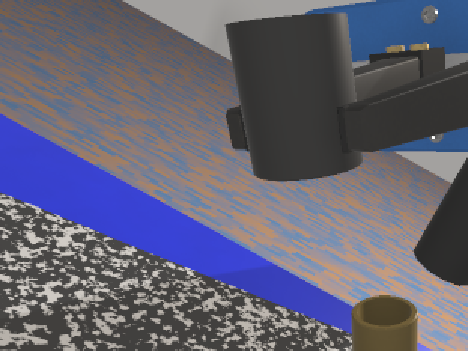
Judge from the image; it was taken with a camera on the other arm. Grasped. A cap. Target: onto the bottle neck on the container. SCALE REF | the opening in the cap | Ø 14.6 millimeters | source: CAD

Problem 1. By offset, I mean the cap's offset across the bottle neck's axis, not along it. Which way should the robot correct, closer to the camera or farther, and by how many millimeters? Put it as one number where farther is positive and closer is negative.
-4.5 mm

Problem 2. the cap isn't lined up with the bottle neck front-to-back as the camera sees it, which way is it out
back, away from the camera

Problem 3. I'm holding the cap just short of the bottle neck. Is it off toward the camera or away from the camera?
It's off away from the camera.

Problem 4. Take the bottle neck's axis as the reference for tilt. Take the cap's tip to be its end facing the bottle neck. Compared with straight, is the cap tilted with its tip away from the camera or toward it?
It's tilted with its tip toward the camera.

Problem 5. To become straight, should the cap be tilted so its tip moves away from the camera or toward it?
It should be tilted so its tip moves away from the camera.

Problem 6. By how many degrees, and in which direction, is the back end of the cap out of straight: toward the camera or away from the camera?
4°, away from the camera

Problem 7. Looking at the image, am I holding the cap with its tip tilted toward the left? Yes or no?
No

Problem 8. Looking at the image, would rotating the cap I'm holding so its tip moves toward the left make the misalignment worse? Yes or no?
No

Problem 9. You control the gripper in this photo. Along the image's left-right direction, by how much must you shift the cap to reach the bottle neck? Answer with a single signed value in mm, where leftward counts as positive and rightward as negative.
-12.6 mm

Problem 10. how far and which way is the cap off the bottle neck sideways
12.6 mm left

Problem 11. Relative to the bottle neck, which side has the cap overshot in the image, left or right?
Left
